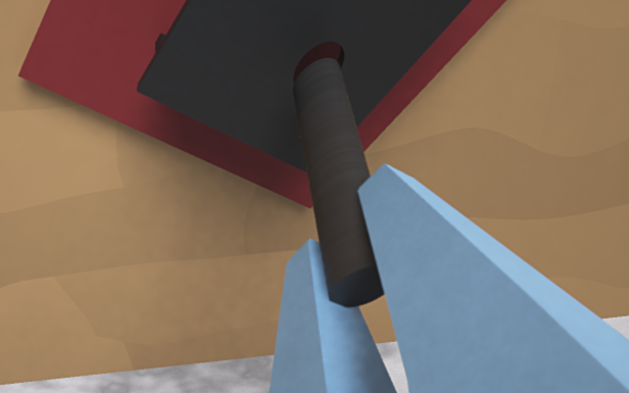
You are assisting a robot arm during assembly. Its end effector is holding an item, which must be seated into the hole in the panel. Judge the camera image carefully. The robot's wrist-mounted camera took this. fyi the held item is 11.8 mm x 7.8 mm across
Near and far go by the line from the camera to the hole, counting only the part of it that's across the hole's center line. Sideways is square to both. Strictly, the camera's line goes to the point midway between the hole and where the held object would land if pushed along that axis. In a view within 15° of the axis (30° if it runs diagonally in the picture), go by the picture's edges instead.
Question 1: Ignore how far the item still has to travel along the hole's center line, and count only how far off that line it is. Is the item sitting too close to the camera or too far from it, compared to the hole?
Too close
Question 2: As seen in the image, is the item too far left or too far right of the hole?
Too far left
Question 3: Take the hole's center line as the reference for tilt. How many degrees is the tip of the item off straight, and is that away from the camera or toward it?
4°, toward the camera
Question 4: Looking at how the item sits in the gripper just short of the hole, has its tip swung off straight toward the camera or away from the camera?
Its tip has swung 4° toward the camera.
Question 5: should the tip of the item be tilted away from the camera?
yes
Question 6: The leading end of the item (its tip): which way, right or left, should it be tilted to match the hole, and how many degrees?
Left, 6°
